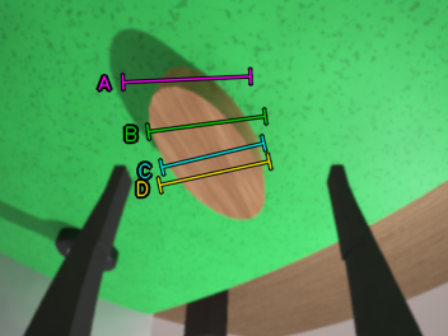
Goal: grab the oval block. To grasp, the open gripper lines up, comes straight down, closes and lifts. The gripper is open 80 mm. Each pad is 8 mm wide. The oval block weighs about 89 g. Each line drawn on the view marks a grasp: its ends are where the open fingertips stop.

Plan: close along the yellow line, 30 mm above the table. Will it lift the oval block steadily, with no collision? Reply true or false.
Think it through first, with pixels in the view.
Open fingertips: [159, 185] and [269, 161]
Way in: clear.
Between the pads: nothing. They close 5 mm short of it.
Answer: false
